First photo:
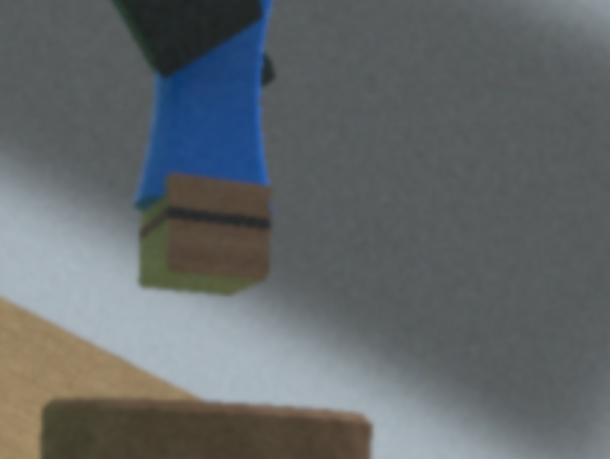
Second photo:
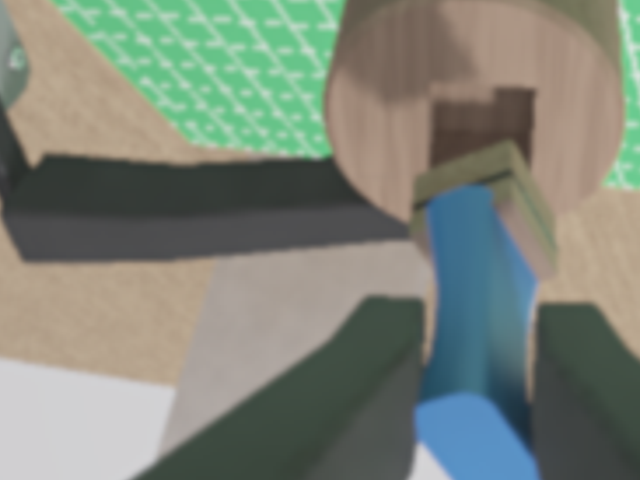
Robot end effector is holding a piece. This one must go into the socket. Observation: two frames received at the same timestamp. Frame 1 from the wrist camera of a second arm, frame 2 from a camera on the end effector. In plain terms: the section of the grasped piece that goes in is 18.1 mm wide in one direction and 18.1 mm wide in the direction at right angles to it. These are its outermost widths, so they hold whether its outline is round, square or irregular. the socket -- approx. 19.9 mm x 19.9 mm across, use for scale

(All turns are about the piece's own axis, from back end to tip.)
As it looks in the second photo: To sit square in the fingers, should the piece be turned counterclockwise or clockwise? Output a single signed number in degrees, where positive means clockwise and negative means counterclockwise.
27

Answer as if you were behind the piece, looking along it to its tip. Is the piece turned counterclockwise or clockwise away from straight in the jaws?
counterclockwise
